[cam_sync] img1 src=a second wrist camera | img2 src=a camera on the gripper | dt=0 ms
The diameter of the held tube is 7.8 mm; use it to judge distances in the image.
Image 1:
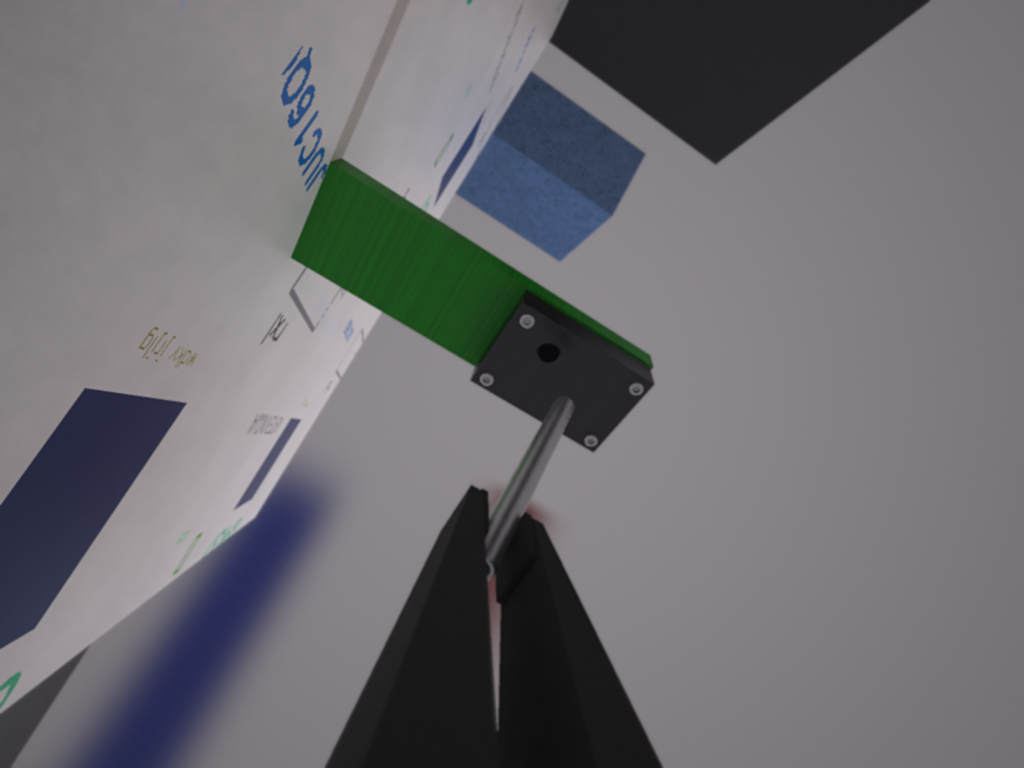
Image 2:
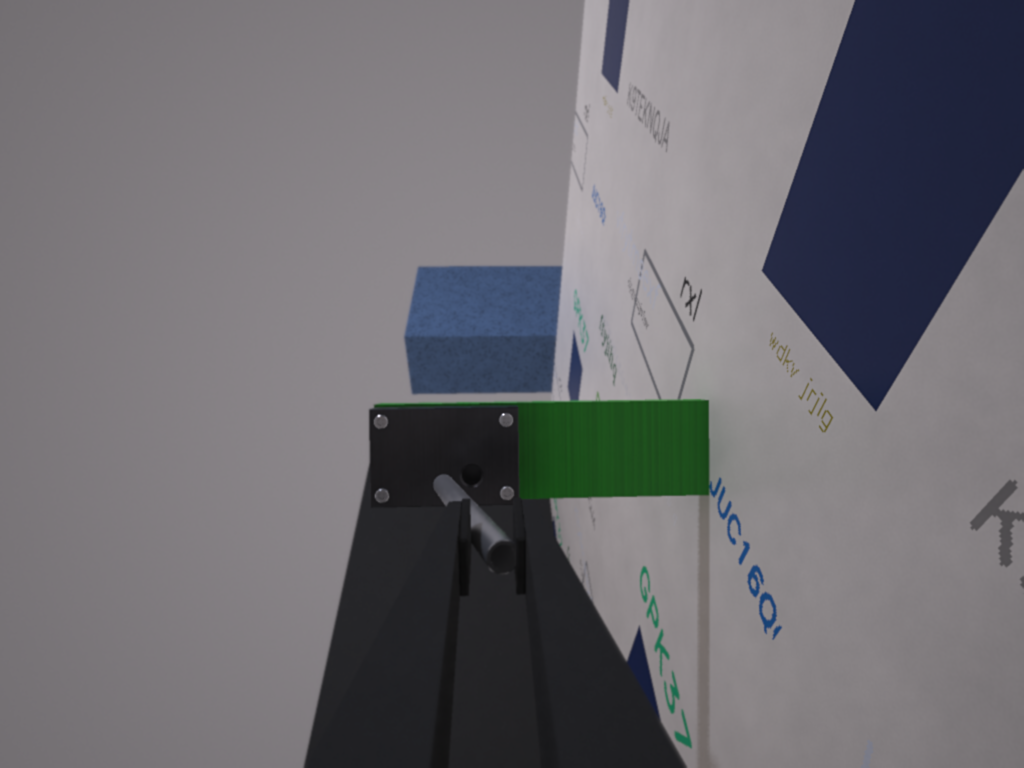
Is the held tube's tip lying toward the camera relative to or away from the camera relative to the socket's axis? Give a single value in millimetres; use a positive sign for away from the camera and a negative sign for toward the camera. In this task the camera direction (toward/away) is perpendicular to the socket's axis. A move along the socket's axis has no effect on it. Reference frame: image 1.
7.0
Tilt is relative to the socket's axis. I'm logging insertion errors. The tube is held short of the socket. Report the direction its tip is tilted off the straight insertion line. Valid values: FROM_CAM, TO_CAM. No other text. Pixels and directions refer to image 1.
FROM_CAM
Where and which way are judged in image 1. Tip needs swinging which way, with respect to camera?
Toward the camera.
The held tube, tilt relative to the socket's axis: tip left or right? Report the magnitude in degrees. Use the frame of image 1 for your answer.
12° right
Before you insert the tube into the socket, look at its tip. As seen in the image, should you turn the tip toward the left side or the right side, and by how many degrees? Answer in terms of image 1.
The left side, 12 degrees
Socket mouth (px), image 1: x=548, y=354
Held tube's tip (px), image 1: x=564, y=406
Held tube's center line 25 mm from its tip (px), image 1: x=548, y=436
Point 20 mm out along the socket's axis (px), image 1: x=546, y=376
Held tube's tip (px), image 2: x=443, y=484
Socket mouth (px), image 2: x=471, y=475
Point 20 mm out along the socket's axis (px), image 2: x=470, y=484
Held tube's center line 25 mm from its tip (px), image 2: x=454, y=497
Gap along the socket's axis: 29.2 mm
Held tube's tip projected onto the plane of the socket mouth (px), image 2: x=449, y=471
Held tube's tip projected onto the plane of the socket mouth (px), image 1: x=565, y=370
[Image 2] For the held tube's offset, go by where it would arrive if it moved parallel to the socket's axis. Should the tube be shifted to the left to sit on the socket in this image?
No
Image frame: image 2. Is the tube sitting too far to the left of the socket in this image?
Yes
